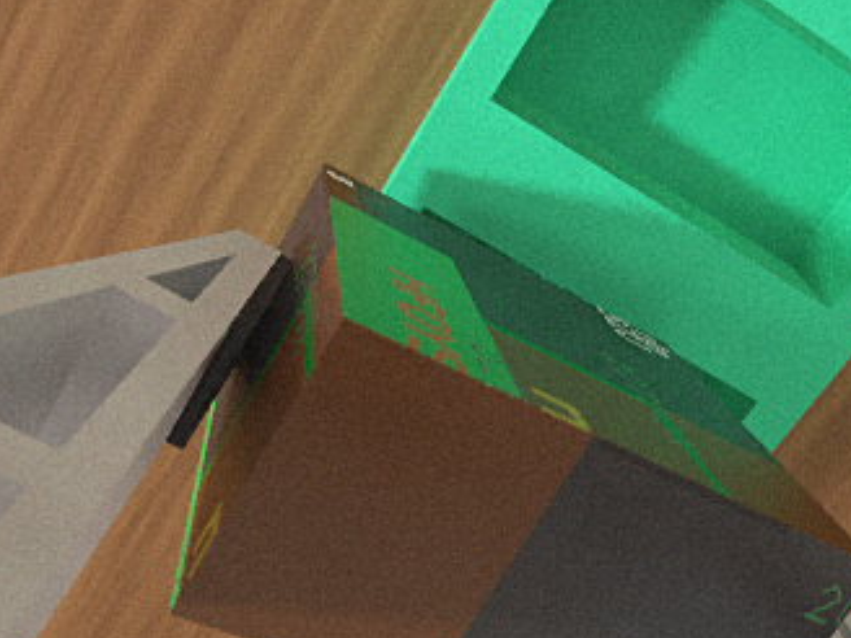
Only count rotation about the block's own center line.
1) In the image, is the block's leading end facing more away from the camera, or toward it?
Away
